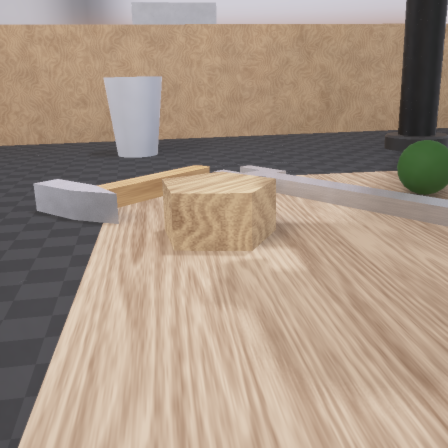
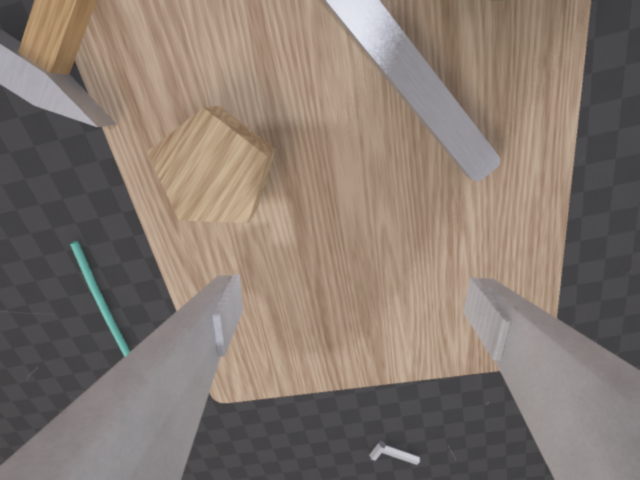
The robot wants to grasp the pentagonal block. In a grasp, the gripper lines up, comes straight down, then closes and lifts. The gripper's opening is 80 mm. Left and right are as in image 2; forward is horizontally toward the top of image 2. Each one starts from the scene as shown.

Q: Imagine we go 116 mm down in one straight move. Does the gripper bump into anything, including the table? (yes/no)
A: no

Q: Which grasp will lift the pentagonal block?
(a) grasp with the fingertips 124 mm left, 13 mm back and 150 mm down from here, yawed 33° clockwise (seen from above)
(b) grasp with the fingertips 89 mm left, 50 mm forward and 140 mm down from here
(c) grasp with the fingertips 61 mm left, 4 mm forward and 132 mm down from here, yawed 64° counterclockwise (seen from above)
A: (c)

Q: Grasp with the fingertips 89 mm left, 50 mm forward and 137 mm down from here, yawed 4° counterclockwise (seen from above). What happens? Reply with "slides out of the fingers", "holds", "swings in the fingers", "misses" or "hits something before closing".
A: slides out of the fingers
